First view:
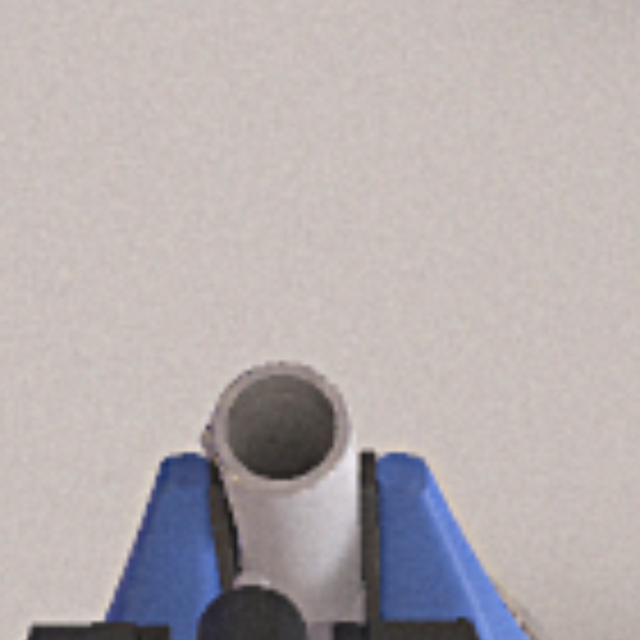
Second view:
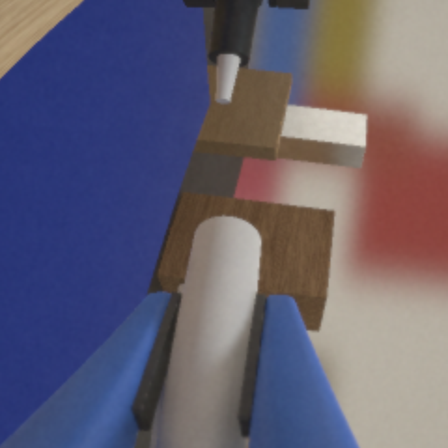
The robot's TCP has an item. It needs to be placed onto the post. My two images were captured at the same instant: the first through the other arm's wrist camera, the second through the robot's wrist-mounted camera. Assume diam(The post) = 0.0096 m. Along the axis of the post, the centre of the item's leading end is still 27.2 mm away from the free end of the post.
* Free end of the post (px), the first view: (250, 588)
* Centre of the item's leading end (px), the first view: (281, 426)
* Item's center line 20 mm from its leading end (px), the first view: (294, 493)
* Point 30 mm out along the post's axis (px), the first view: (248, 463)
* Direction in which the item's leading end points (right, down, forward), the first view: [-0.11, -0.43, -0.90]
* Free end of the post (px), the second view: (222, 101)
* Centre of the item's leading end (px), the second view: (227, 239)
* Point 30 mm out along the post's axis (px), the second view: (206, 250)
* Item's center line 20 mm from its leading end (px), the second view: (216, 322)
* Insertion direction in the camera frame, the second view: [0.07, -0.99, 0.13]
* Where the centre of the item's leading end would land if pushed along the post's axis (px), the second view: (241, 109)
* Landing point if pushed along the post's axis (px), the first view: (288, 534)
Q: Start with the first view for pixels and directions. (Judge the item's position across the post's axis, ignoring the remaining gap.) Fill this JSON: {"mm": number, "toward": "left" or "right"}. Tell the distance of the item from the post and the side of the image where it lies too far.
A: {"mm": 3.2, "toward": "right"}
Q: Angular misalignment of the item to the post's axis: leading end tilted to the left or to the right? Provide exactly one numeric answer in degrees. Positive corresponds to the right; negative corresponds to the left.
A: -3.5
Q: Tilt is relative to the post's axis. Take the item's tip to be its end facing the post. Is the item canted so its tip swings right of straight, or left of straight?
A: Left
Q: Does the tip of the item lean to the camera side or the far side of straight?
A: It leans to the camera side, by 38.6°.
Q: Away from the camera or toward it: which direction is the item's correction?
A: Away from the camera.
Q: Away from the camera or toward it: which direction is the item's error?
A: Toward the camera.
